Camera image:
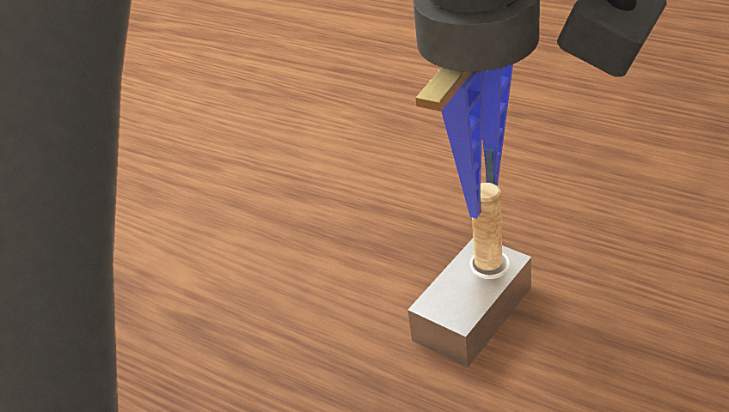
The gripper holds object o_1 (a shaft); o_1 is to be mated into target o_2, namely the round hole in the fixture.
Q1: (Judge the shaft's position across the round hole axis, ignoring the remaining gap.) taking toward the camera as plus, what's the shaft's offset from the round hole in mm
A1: +1.9 mm
